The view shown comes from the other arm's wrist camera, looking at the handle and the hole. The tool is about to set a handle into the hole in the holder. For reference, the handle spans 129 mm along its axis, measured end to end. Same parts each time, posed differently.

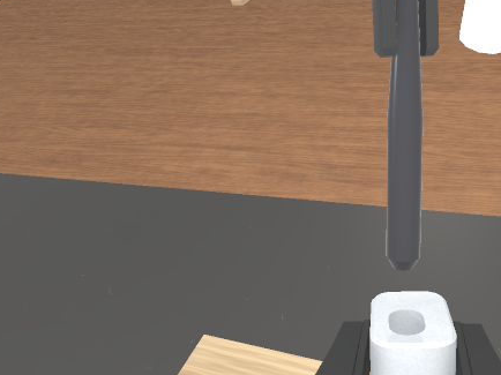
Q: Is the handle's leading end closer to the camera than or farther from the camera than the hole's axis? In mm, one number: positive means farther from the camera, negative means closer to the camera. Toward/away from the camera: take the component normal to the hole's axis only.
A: 1.2
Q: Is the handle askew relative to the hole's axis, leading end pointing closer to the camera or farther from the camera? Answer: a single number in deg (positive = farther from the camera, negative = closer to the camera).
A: 0.2
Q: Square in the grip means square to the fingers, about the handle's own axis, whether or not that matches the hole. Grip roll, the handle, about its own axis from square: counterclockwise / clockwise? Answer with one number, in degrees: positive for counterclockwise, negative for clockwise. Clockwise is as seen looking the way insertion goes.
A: -22.1
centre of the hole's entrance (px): (406, 321)

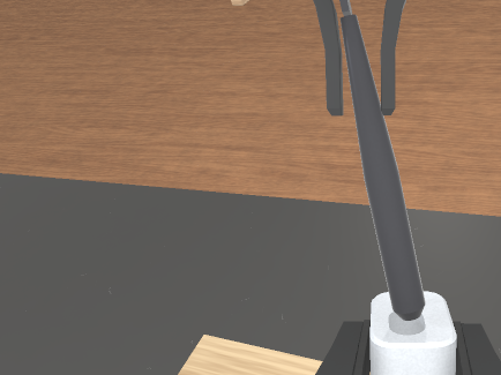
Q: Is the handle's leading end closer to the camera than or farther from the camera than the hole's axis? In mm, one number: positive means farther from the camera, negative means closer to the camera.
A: -1.0
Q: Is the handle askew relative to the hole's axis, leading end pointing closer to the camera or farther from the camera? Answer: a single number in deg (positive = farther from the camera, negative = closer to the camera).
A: -0.6
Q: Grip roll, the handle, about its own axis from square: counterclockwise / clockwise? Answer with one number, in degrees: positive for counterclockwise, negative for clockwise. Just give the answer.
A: -0.1
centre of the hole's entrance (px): (406, 321)

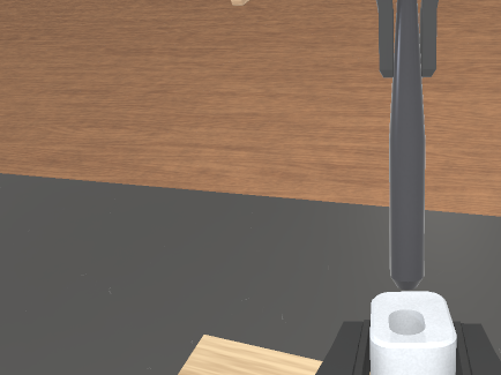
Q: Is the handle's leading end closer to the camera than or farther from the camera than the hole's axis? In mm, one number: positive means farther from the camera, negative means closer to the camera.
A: 0.0
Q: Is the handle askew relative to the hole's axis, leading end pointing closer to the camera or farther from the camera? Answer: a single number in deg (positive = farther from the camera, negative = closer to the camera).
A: 0.0
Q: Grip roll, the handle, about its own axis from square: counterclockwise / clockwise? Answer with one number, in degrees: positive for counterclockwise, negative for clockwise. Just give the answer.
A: 0.0
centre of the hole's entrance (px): (406, 321)

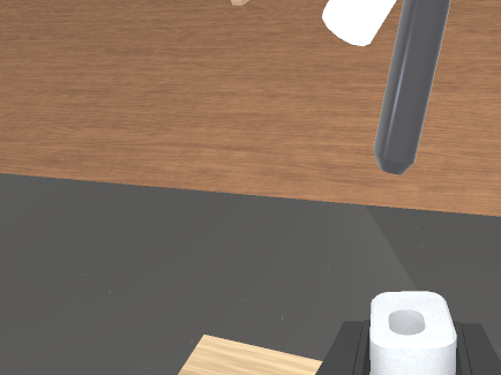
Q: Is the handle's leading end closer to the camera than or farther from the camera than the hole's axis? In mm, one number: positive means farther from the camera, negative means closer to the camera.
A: -6.1
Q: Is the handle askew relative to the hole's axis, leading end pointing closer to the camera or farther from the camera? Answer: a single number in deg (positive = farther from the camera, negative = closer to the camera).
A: 1.3
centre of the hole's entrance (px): (406, 321)

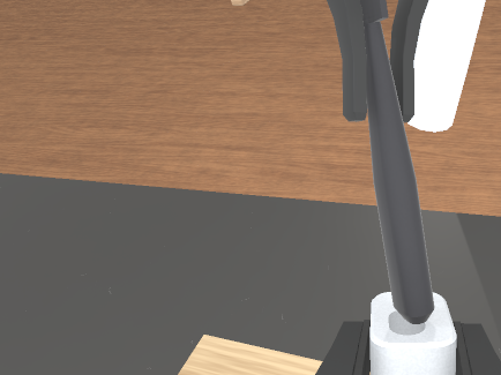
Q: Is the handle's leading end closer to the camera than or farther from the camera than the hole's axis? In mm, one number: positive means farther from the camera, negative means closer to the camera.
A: 1.4
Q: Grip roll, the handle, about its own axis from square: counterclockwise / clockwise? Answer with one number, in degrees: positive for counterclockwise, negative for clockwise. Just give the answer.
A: -0.2
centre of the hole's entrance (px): (406, 321)

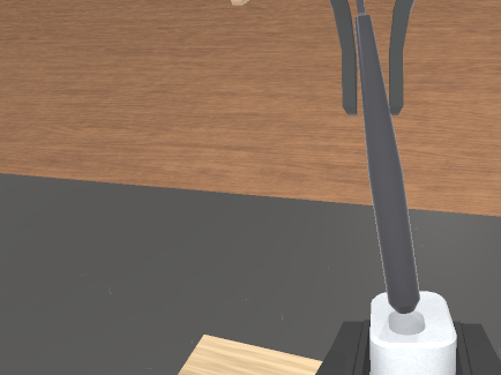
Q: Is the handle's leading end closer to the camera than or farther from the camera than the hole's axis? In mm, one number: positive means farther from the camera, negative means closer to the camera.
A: 4.8
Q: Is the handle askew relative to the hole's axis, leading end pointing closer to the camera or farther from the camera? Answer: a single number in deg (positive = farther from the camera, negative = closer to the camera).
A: 1.4
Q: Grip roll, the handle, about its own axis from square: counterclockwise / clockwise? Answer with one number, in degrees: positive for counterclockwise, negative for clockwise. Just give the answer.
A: 0.1
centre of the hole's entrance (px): (406, 321)

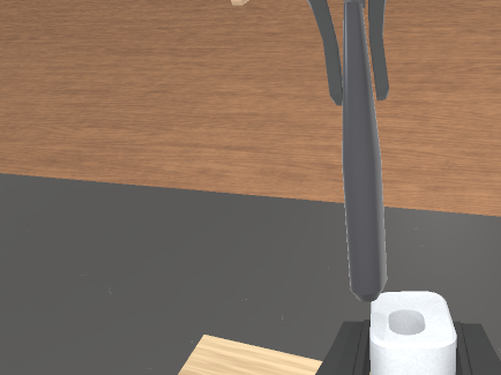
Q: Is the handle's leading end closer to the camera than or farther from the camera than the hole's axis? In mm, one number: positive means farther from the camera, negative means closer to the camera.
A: 6.2
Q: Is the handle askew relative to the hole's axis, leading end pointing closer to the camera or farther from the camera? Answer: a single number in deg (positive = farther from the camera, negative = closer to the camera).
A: 0.2
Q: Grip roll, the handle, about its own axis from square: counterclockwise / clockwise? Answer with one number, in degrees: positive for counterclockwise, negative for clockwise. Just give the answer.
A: -16.3
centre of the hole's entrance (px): (406, 321)

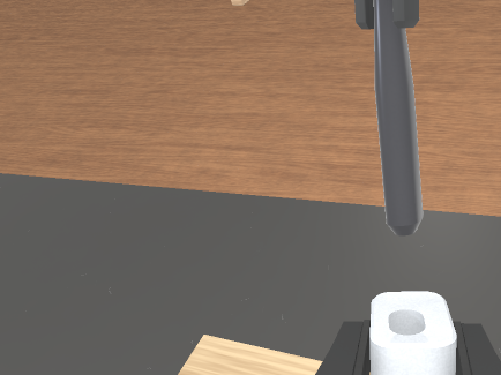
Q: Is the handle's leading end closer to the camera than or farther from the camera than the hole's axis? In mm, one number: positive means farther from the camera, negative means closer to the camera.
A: 7.2
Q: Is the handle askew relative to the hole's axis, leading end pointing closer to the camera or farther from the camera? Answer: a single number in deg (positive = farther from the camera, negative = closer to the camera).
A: -1.4
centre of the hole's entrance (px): (406, 321)
